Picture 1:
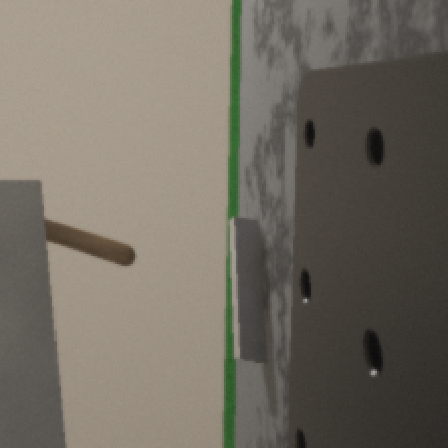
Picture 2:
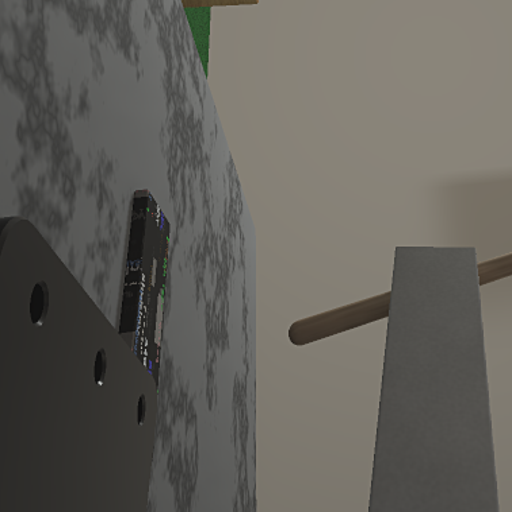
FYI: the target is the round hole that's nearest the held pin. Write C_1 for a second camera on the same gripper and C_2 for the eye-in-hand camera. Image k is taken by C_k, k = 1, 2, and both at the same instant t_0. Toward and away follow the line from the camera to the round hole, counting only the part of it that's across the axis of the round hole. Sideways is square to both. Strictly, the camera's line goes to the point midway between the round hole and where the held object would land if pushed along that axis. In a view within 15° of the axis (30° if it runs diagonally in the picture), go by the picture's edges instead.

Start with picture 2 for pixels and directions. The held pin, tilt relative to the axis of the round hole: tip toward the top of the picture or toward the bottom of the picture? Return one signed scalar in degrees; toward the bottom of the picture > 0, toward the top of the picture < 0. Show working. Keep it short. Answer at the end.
Tip at (288, 336)
30 mm back along its center line: (433, 289)
If it were straight, that would be at (445, 313)
The difference has a component of 26.7 px toward the top of the picture
At about 5.3 px/mm, that's 26.7 / 5.3 = 5.0 mm
Its tail end leans asin(5.0 / 30) = 10° that way, so its tip points toward the bottom of the picture
Final answer: 10
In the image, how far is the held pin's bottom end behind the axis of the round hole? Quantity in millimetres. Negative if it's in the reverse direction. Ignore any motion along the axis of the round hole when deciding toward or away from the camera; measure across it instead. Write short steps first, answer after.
Picture 2: tip at (288, 336), round hole at (100, 366)
Picture 1: tip at (135, 258), round hole at (305, 285)
Let g be the gap along the axis, d the offset away from picture 2's camera, and s the offset downward in picture 2
s ≈ -0.5 mm
In picture 2 it looks 31.4 mm out along the axis: 0.95 g + 0.3 d = 31.4
In picture 1 it looks 0.0 mm across the axis (down is positive): -1.0 d - 0.07 s = 0.0
Solving: g = 33.0 mm, d = 0.0 mm
Final answer: 0.0
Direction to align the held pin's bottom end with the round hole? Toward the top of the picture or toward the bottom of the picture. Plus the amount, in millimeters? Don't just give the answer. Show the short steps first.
Tip at (288, 336), round hole at (100, 366)
Gap along the axis ≈ 32.9 mm
Pushed straight in, it lands at (100, 363)
Its miss has a component of 3.4 px toward the top of the picture
Scale that way ≈ 6.17 px/mm
Offset = 3.4 / 6.17 = 0.6 mm
Final answer: Down, 0.6 mm
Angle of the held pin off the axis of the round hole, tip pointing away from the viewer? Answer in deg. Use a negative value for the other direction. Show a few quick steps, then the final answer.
If it were straight, the held pin would be seen about 86° from end-on
It's seen about 96° from end-on
Its tail end leans 96 - 86 = 10° away from the viewer, so its tip points toward the viewer
Final answer: -10
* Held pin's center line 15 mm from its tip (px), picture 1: (68, 236)
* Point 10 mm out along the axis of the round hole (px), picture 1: (251, 277)
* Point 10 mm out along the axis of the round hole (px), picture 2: (159, 358)
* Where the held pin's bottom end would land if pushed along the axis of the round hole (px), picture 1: (304, 285)
